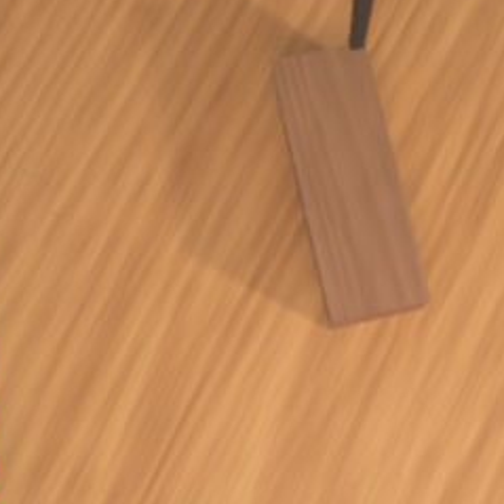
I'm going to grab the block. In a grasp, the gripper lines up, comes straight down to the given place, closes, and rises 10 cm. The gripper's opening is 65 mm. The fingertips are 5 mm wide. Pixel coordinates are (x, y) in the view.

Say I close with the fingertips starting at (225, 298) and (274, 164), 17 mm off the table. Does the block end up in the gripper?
No
